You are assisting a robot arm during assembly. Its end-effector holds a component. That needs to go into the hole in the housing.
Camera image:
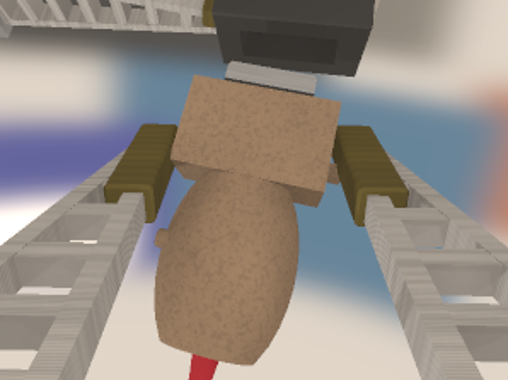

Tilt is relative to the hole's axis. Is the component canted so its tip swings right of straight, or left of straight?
Right

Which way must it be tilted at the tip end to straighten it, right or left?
left

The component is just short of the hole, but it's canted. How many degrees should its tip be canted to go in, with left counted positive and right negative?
+5°

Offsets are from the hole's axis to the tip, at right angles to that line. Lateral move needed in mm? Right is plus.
2.5 mm

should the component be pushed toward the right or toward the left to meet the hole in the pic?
toward the right

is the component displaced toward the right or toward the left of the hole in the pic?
toward the left
